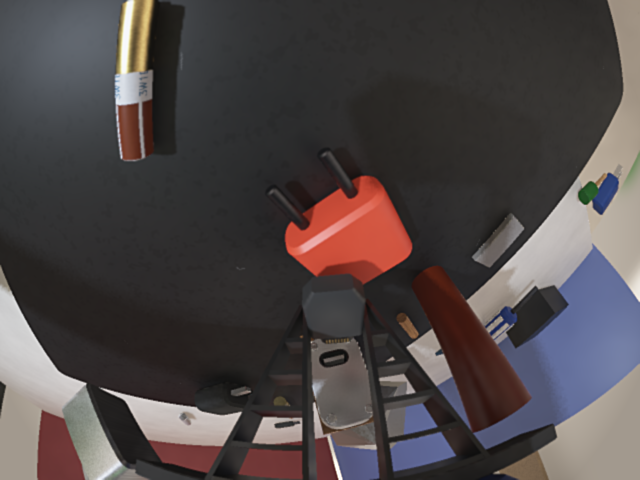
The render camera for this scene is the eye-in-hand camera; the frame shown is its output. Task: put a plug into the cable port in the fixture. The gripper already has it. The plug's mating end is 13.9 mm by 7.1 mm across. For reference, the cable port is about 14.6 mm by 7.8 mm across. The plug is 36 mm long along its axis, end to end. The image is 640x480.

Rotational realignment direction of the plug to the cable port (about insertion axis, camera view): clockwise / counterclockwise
counterclockwise
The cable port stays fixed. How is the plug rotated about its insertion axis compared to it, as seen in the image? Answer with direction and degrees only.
clockwise 10.5 degrees
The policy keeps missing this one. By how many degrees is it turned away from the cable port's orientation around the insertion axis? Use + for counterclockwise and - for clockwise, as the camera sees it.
-10.5°
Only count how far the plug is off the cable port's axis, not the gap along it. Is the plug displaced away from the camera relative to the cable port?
No
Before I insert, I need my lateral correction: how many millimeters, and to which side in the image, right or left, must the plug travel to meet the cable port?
1 mm, left
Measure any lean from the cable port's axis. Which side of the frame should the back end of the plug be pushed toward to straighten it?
Right
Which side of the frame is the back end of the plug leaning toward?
Left
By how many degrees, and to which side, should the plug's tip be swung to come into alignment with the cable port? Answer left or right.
2.8 degrees, left
